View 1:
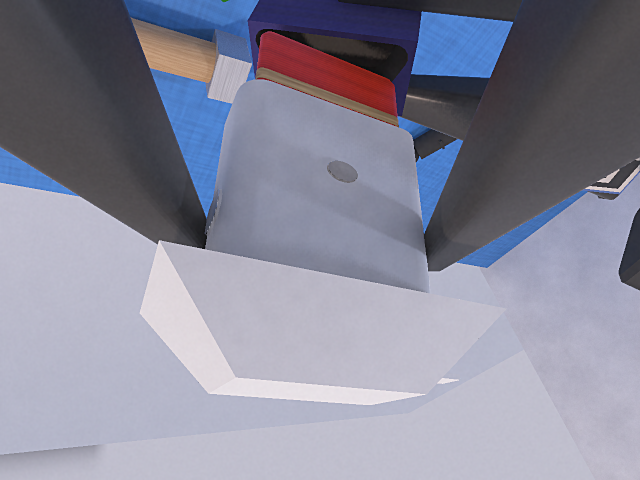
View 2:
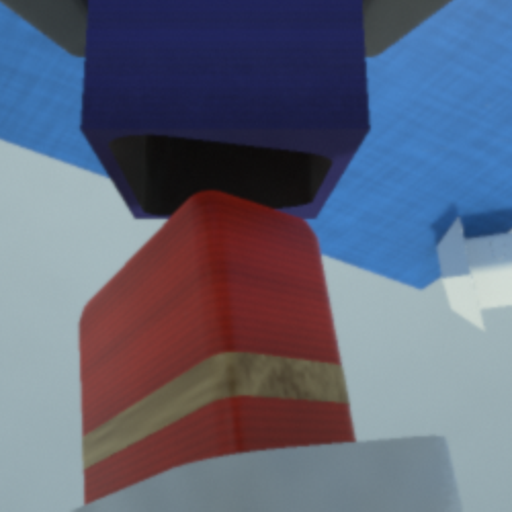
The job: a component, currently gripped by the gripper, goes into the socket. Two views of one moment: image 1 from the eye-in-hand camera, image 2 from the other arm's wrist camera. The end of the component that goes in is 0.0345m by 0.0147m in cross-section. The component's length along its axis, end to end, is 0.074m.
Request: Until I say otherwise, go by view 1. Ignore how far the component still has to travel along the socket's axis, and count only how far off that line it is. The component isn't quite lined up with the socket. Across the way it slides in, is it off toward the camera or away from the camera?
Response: toward
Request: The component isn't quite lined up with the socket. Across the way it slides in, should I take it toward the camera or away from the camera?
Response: away
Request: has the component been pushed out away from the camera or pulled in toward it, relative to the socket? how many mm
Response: pulled in toward the camera, 2 mm
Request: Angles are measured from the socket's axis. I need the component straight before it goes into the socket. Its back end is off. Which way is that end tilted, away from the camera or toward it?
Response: Away from the camera.
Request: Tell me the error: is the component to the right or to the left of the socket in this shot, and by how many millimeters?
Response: To the left, 1 millimeter
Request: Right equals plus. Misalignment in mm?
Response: -1 mm
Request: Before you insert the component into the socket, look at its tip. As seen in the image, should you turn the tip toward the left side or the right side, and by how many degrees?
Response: The right side, 12 degrees
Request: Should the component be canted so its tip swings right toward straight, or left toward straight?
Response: Right
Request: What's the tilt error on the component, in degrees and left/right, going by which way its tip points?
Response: 12° left
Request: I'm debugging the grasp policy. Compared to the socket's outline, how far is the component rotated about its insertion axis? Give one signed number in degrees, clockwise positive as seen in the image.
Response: 25°
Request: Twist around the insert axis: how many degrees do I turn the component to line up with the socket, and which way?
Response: 25°, counterclockwise
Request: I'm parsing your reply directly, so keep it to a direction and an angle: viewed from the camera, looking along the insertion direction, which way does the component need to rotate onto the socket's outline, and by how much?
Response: counterclockwise 25°
